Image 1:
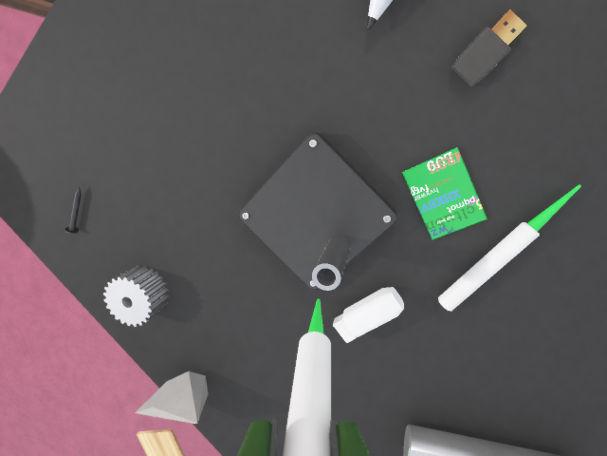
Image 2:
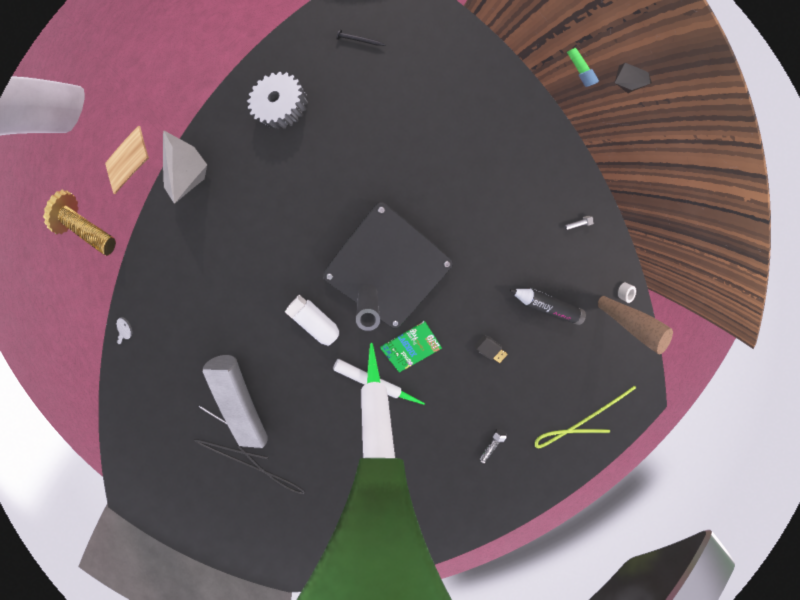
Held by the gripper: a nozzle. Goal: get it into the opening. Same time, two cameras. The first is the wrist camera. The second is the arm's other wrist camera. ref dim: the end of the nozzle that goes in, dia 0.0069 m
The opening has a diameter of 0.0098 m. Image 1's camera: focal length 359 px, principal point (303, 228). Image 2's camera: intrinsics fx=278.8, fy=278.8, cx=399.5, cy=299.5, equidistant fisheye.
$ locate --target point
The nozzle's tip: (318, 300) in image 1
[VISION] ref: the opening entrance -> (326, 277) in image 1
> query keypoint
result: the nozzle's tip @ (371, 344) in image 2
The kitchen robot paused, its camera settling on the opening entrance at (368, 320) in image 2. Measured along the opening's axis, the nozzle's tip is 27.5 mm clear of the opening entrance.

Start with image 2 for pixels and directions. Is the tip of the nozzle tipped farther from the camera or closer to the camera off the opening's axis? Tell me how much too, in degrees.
Closer, 9°

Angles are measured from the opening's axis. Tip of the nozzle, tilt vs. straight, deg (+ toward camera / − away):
9°

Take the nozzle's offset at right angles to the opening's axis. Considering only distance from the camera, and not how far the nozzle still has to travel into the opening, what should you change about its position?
Move it closer to the camera

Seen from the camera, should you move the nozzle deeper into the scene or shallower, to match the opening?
Shallower
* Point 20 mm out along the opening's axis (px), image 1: (318, 295)
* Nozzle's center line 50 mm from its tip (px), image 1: (312, 380)
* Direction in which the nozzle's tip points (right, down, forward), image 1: [0.08, -0.29, 0.95]
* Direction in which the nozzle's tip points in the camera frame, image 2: [-0.11, -0.50, 0.86]
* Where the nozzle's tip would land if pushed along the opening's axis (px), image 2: (370, 321)
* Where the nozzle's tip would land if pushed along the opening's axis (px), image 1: (328, 274)
